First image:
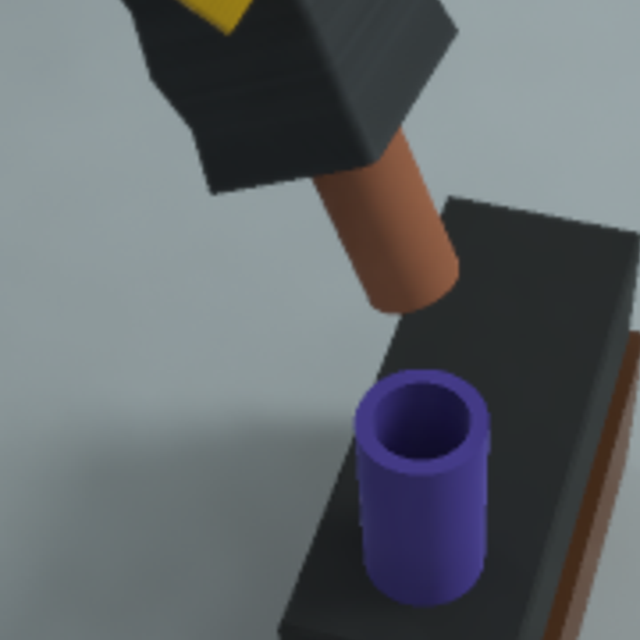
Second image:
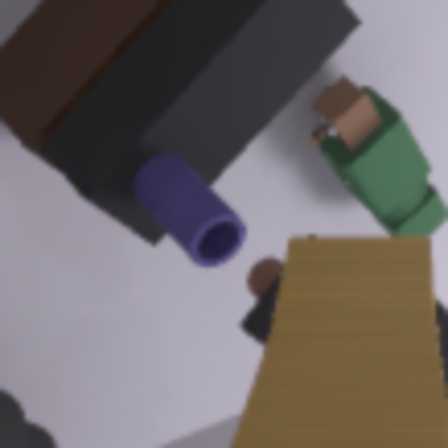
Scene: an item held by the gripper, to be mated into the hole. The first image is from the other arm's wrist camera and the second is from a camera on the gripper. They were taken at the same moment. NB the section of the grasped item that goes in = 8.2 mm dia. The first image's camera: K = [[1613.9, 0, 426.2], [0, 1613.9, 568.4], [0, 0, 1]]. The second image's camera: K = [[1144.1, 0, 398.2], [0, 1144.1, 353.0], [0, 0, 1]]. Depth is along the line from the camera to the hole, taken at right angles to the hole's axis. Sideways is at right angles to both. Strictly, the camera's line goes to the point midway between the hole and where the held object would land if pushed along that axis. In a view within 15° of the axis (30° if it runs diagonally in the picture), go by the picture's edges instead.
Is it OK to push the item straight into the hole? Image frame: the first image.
Not yet. Swing the item's rear end 20.3° right and 16.4° towards the camera, pivoting on its tip. Shift the item 0.2 cm towards the camera. Then slide it straight in.
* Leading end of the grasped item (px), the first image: (415, 286)
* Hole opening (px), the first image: (421, 420)
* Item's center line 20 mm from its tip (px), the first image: (319, 72)
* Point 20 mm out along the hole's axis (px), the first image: (418, 265)
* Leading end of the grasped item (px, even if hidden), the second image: (267, 278)
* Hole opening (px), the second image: (218, 241)
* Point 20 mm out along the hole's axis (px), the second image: (276, 303)
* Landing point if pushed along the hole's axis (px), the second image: (223, 232)
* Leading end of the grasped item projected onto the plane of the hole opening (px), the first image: (418, 402)

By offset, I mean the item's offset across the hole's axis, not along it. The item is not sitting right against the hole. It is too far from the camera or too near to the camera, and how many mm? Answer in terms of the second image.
Too near to the camera, by 1 mm.

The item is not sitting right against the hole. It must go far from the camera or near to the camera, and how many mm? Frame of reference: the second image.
Far from the camera, by 1 mm.
